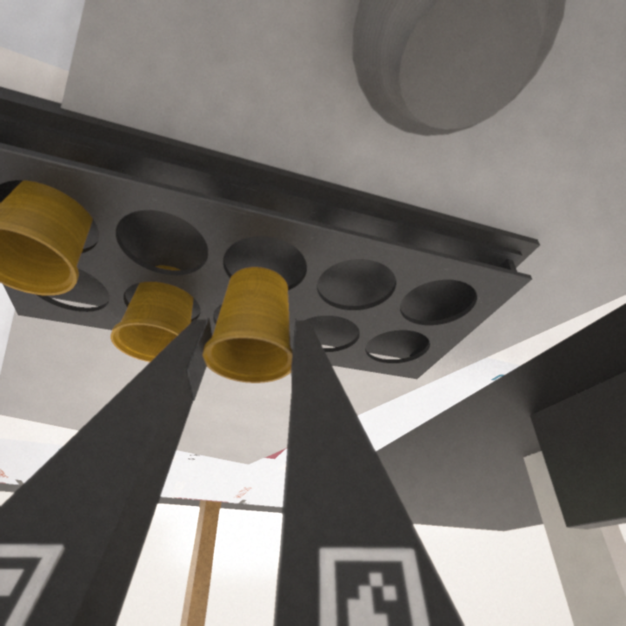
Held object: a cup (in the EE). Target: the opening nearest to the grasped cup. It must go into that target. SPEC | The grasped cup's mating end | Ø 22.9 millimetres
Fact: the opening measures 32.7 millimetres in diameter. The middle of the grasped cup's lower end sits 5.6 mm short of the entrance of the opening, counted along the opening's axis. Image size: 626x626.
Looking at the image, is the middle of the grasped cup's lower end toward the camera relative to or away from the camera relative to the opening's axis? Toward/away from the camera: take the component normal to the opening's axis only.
Away

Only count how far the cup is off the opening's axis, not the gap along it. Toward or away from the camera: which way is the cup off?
Away from the camera
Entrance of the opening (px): (265, 267)
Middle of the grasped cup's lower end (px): (258, 287)
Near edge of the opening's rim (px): (269, 236)
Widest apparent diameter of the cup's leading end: 59 px
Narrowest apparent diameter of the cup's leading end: 38 px
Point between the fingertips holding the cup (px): (253, 332)
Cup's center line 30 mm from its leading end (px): (250, 352)
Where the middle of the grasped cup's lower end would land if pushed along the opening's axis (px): (259, 276)
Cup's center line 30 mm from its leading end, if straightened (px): (250, 353)
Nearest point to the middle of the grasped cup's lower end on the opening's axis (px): (264, 278)
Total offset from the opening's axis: 6.1 mm
